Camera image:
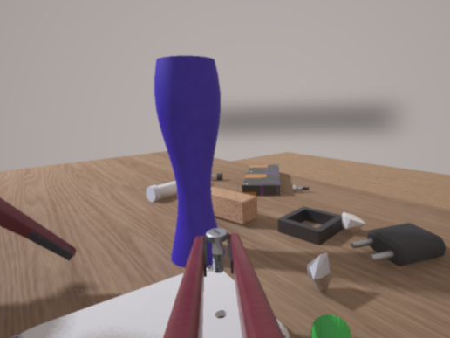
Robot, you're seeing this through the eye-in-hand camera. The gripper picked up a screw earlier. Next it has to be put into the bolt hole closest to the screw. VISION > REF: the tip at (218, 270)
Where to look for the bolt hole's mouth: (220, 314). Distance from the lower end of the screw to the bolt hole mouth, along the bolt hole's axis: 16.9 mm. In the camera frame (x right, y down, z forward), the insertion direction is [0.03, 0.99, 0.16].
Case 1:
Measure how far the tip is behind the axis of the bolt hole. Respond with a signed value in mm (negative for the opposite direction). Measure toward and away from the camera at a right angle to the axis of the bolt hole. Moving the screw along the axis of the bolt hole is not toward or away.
7.4
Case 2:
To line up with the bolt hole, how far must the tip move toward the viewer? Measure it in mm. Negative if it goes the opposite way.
7.4
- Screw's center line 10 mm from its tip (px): (217, 250)
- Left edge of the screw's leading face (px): (213, 271)
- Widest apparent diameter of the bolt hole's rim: 12 px
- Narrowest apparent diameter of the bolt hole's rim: 8 px
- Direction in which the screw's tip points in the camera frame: [0.03, 0.99, 0.16]
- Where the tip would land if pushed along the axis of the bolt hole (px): (220, 303)
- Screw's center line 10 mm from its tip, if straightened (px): (217, 250)
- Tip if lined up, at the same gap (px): (219, 279)
